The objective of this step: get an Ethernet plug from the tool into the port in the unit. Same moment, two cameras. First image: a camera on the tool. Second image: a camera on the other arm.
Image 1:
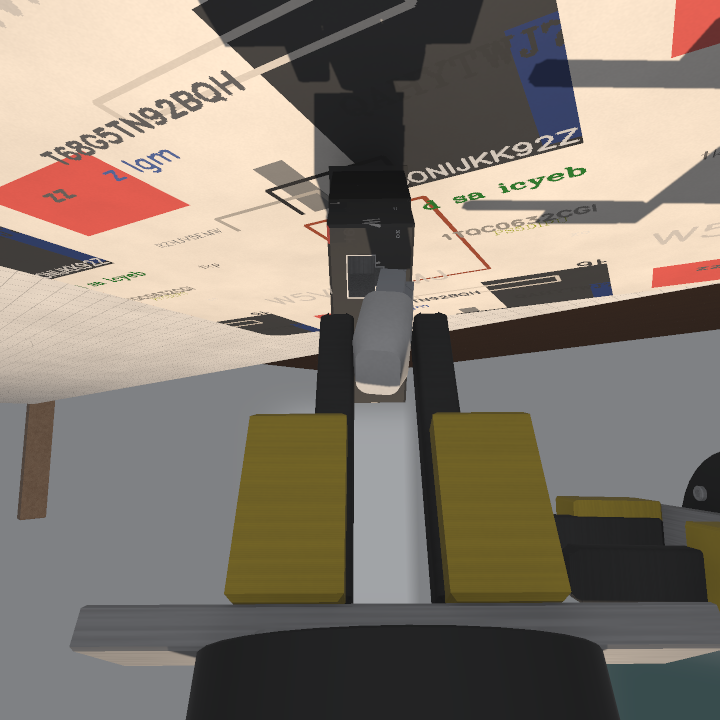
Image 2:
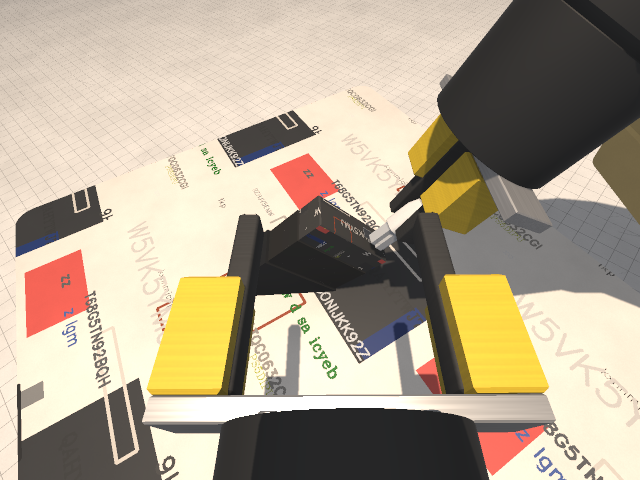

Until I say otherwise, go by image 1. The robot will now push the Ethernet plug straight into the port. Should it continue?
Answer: No. Tilt the Ethernet plug's tail end 7.7° right, pivoting on its tip. Shift the Ethernet plug 8.3 mm left and 1.8 mm towards the camera. Then guide it straight in.
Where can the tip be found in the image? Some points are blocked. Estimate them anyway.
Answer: (392, 288)
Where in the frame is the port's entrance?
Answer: (361, 277)
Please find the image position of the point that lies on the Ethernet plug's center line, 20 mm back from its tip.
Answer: (385, 328)
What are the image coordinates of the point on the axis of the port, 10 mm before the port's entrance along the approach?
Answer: (361, 294)
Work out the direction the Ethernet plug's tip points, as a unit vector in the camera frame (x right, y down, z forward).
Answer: [0.14, -0.57, 0.81]
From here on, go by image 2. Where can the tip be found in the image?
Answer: (375, 242)
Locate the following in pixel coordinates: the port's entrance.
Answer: (370, 235)
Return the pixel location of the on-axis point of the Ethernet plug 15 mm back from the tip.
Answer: (394, 229)
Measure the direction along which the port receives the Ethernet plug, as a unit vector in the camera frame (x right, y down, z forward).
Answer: [-0.69, 0.44, 0.58]
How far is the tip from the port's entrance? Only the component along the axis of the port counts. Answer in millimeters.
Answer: 4.3 mm
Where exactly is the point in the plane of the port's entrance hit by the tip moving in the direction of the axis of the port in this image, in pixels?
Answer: (370, 245)
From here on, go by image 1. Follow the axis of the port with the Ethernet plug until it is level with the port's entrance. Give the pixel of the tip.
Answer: (392, 281)
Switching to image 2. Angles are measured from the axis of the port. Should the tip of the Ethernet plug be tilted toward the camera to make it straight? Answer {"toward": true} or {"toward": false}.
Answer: {"toward": false}
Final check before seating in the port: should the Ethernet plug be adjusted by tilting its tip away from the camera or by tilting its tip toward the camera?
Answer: It should be adjusted by tilting its tip 4.9° away from the camera.
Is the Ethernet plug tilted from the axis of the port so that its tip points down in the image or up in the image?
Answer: down
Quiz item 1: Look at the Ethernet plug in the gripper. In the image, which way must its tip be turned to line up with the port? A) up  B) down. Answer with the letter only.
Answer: A
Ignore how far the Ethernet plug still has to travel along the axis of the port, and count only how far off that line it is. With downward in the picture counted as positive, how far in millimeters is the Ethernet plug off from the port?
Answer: +5.6 mm
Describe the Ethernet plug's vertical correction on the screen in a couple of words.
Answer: Move it up
